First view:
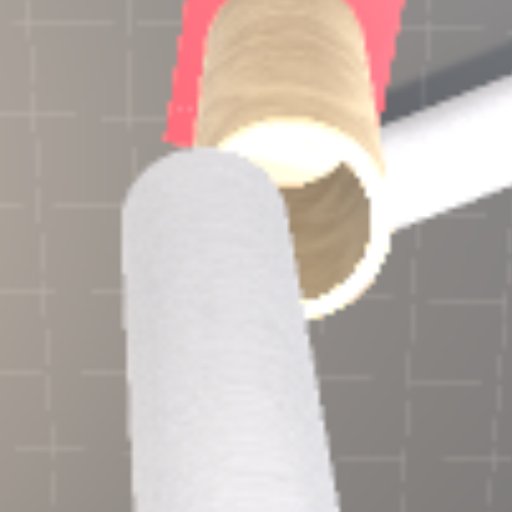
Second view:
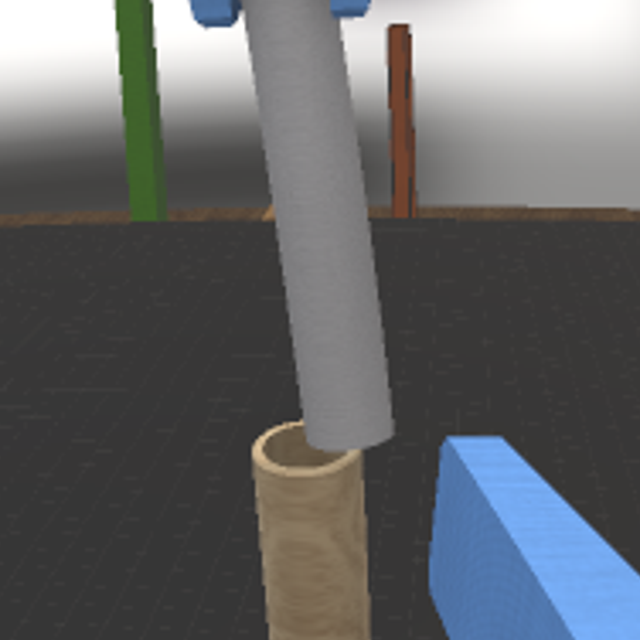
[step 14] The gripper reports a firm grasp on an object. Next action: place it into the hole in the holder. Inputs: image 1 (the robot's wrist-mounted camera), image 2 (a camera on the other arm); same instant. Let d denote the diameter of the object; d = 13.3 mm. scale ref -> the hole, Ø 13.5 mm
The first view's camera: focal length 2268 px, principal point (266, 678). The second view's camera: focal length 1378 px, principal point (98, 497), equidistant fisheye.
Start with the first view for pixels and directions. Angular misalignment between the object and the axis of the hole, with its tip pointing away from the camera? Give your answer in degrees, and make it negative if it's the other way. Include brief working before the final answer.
If it were straight, the object would be seen about 16° from end-on
It's seen about 27° from end-on
Its rear end leans 27 - 16 = 11° away from the camera, so its tip points towards the camera
Answer: -11
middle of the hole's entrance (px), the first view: (288, 223)
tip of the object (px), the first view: (204, 224)
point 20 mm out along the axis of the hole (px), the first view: (290, 301)
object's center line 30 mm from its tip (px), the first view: (225, 420)
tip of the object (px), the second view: (350, 435)
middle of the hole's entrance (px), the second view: (306, 445)
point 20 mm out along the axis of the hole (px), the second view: (296, 326)
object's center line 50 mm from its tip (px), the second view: (304, 103)
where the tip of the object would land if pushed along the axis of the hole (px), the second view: (350, 446)
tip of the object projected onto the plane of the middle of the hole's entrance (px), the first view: (204, 218)

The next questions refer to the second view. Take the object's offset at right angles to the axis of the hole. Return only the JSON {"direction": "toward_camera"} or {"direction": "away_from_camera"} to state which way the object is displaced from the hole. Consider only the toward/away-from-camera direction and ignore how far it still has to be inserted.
{"direction": "toward_camera"}
